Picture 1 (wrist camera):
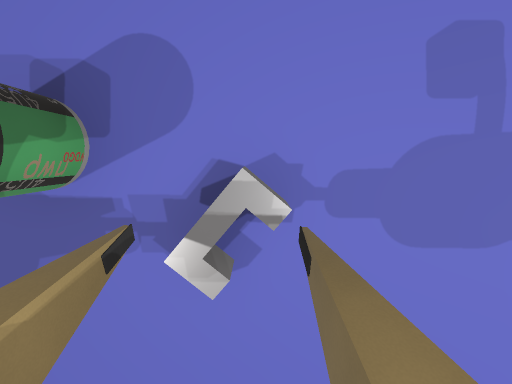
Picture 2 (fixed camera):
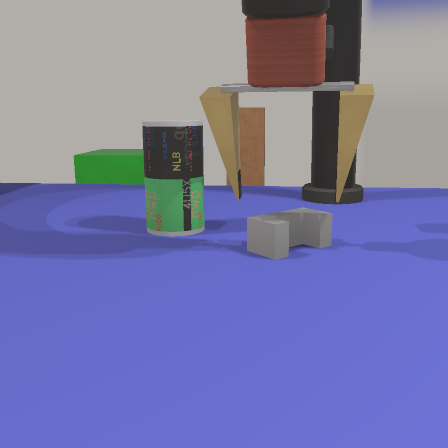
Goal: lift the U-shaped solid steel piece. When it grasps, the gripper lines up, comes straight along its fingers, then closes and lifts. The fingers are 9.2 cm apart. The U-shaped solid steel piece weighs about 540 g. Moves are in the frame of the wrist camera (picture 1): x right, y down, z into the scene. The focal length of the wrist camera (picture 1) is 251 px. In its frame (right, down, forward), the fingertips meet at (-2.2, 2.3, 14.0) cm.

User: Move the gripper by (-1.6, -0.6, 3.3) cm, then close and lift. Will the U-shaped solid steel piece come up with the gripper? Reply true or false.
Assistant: false

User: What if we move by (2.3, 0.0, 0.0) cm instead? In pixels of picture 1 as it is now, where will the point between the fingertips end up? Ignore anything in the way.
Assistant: (258, 232)

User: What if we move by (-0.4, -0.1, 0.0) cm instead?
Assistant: (209, 231)

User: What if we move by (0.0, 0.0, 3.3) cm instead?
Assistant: (223, 225)

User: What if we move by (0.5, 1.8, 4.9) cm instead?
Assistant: (233, 246)
